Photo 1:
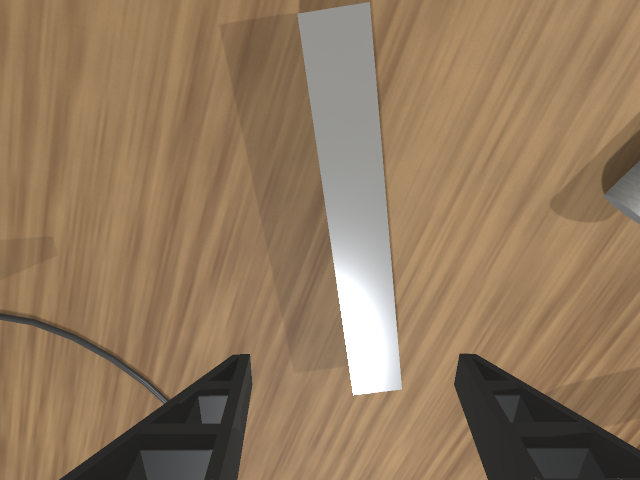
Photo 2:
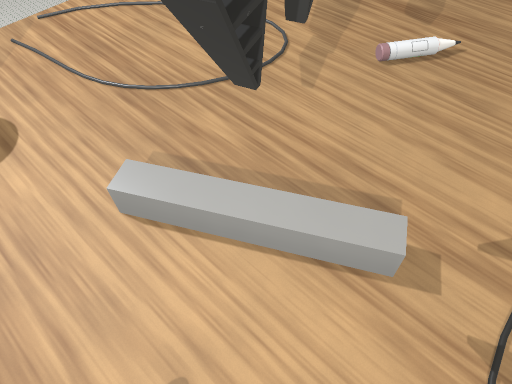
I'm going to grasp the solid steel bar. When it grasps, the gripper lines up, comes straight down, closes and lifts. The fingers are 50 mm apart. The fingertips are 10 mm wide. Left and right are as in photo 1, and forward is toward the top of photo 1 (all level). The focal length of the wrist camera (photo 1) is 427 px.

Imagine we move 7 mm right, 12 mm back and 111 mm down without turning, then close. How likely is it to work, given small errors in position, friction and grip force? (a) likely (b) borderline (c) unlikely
b

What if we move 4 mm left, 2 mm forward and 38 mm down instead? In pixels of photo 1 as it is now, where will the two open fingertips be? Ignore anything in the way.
(254, 284) and (409, 284)

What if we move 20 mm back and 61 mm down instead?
(275, 303) and (402, 303)

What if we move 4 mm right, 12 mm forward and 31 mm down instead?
(276, 265) and (444, 265)

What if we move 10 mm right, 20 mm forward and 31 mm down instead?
(296, 241) and (468, 242)

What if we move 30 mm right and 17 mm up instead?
(383, 423) and (621, 422)

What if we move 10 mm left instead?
(211, 369) and (416, 369)

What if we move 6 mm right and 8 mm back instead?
(278, 395) and (477, 394)
